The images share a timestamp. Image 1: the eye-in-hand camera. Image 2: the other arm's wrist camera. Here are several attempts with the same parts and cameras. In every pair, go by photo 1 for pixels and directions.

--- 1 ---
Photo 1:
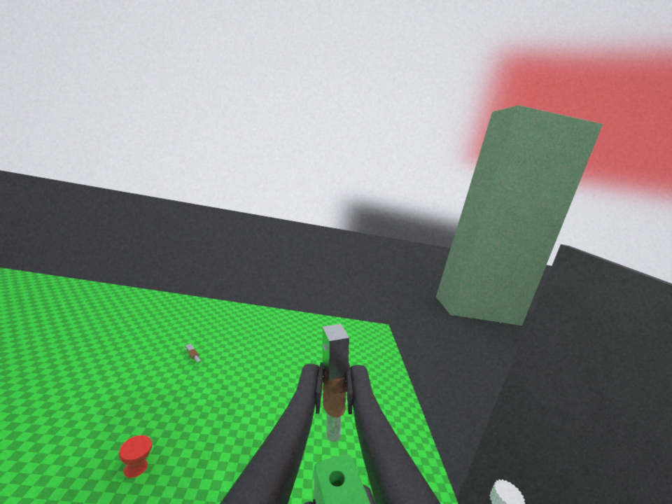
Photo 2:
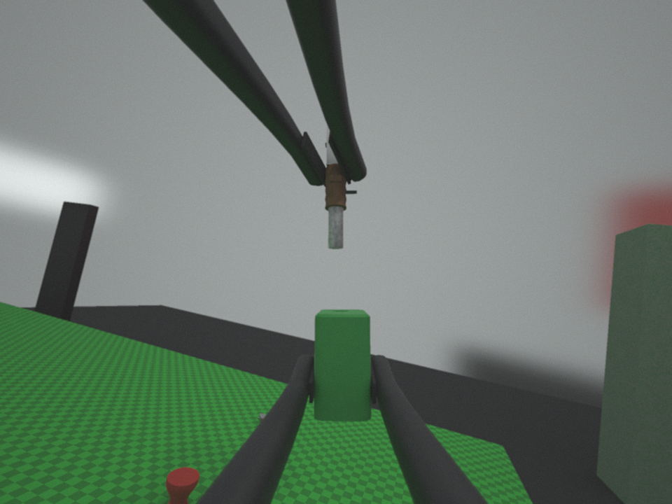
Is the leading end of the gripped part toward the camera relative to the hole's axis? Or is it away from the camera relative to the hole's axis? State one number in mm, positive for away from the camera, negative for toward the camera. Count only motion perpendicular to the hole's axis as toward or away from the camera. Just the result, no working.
-0.1
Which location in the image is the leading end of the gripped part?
(333, 435)
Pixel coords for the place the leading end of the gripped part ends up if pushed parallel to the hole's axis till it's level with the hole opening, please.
(332, 478)
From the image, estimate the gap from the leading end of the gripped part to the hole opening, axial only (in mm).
22.2 mm

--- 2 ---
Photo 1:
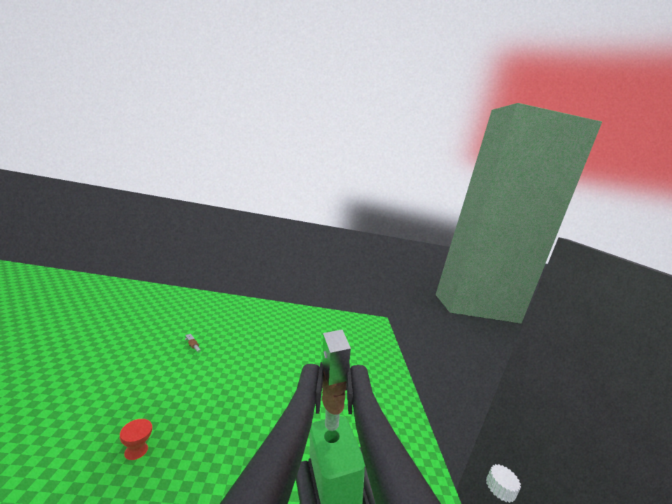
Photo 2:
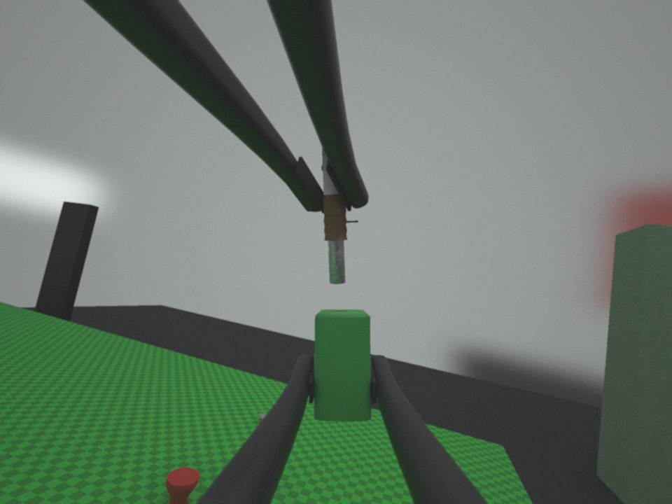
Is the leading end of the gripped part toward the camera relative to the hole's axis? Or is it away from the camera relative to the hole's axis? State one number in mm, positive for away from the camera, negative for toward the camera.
-3.1
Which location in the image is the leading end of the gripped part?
(331, 424)
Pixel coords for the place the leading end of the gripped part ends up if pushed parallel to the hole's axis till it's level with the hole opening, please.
(331, 442)
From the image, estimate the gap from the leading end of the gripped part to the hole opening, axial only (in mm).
9.7 mm

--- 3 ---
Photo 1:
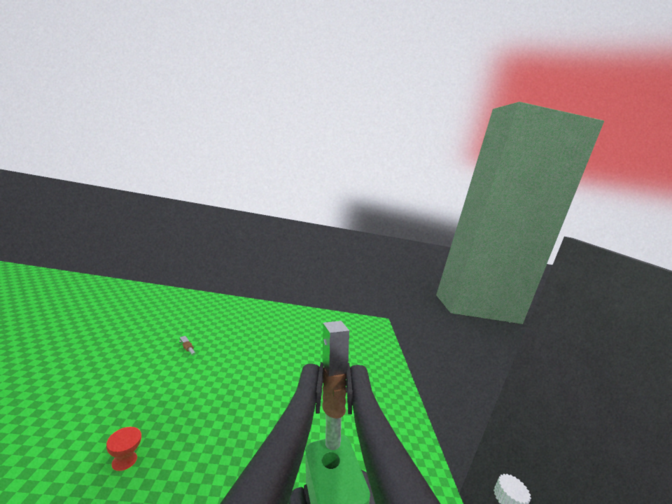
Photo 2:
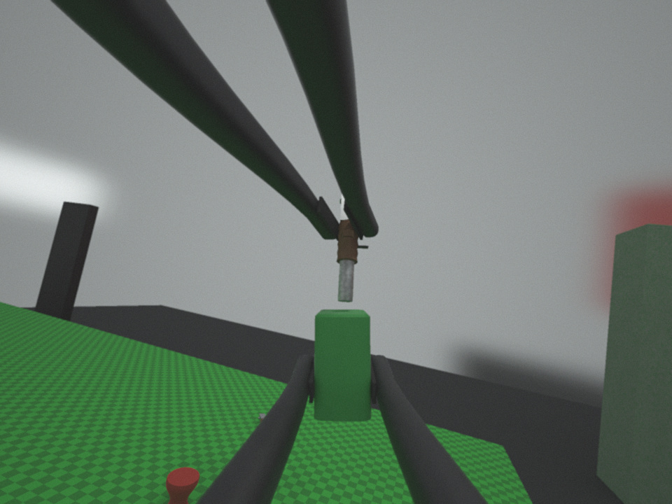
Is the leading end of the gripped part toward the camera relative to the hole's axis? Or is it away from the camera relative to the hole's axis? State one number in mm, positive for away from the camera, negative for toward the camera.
3.5
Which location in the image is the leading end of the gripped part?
(333, 444)
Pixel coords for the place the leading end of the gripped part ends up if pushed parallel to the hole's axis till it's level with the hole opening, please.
(332, 450)
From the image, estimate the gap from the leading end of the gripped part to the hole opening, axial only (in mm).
3.2 mm
